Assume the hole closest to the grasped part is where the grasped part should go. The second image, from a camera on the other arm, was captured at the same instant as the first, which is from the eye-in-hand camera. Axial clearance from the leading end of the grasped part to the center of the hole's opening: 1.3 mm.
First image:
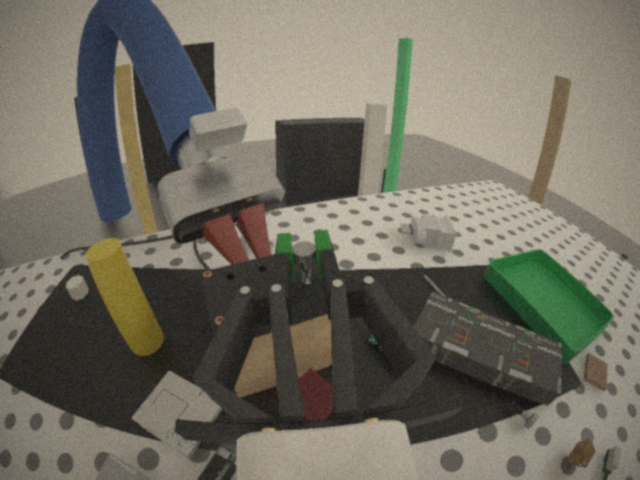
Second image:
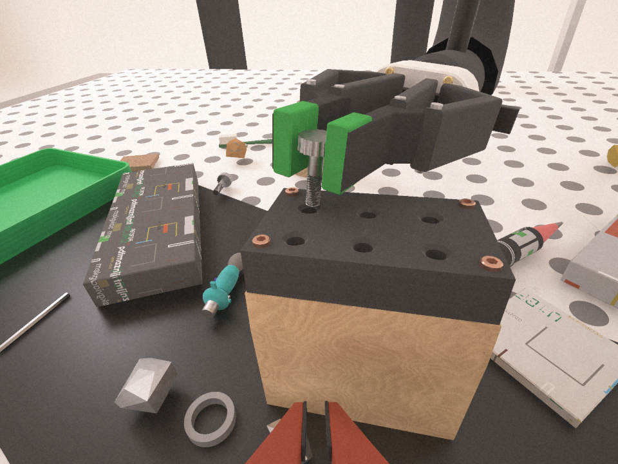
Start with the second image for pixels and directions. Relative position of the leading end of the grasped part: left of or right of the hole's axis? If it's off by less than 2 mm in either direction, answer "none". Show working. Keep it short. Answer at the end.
Tip at (312, 203), hole at (309, 208)
Gap along the axis ≈ 1.3 mm
Pushed straight in, it lands at (312, 206)
Its miss has a component of 3.3 px right
Scale that way ≈ 2.47 px/mm
Offset = 3.3 / 2.47 = 1.3 mm
So: none
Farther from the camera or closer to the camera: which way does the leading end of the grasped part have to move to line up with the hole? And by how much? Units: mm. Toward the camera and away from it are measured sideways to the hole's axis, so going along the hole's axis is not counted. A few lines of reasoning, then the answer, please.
The second image: tip at (312, 203), hole at (309, 208)
The first image: tip at (306, 281), hole at (306, 280)
Let g be the gap along the axis, d the offset away from the second image's camera, and s the offset to the right in the second image
s ≈ 1.3 mm
In the second image it looks 1.8 mm out along the axis: 0.89 g + 0.45 d = 1.8
In the first image it looks -0.4 mm out along the axis: 0.7 g - 0.55 d - 0.45 s = -0.4
Solving: g = 1.3 mm, d = 1.4 mm
So: closer, 1.4 mm
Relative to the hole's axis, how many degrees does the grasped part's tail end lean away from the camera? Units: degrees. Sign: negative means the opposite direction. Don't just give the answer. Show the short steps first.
Tip at (312, 203)
20 mm back along its center line: (316, 156)
If it were straight, that would be at (311, 155)
The difference has a component of 0.9 px closer to the camera
At about 0.86 px/mm, that's 0.9 / 0.86 = 1.0 mm
Its tail end leans asin(1.0 / 20) = 3° that way, so its tip points farther from the camera
So: -3
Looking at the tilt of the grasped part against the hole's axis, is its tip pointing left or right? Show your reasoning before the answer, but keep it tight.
Tip at (312, 203)
20 mm back along its center line: (316, 156)
If it were straight, that would be at (311, 155)
The difference has a component of 4.5 px right
At about 2.67 px/mm, that's 4.5 / 2.67 = 1.7 mm
Its tail end leans asin(1.7 / 20) = 5° that way, so its tip points left
So: left
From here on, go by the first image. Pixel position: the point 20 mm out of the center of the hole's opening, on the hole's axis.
(308, 258)
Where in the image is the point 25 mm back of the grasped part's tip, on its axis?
(304, 252)
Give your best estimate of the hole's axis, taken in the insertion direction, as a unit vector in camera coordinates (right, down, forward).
[-0.07, 0.80, 0.60]
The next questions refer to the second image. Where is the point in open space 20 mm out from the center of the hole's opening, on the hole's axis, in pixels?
(308, 160)
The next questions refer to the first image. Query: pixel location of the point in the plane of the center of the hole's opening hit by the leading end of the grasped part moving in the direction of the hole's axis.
(306, 282)
